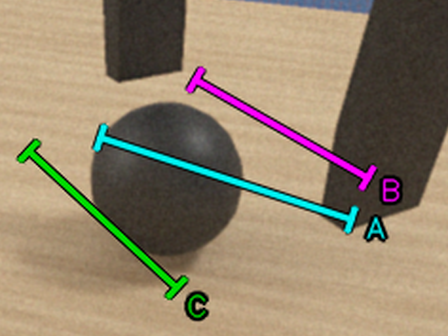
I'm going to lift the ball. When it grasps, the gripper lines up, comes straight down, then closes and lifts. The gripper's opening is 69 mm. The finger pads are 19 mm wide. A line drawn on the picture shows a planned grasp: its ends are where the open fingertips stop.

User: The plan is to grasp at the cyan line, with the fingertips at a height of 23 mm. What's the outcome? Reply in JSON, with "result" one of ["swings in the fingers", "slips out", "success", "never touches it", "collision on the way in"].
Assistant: {"result": "success"}
